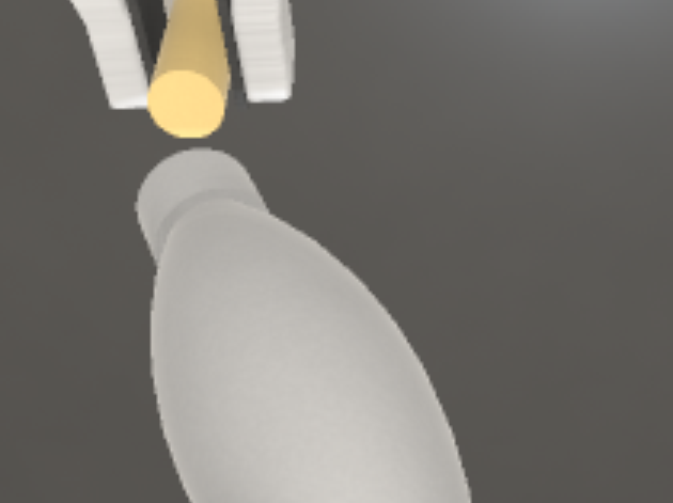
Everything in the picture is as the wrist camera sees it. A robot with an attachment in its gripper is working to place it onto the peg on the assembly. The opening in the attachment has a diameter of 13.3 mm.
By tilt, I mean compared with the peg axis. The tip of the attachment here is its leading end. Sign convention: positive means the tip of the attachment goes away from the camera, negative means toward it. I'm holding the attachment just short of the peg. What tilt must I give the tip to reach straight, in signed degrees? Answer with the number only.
-9

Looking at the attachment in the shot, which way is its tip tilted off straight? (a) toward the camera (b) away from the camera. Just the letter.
b

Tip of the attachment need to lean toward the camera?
Yes

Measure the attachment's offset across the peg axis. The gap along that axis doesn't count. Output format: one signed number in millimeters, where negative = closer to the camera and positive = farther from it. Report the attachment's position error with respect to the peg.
-3

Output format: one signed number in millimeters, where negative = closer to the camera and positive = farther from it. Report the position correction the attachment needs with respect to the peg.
3

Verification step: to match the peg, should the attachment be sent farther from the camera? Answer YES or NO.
YES

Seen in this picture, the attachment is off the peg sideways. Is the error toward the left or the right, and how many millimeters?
Toward the right, 4 mm

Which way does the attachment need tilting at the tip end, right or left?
Right
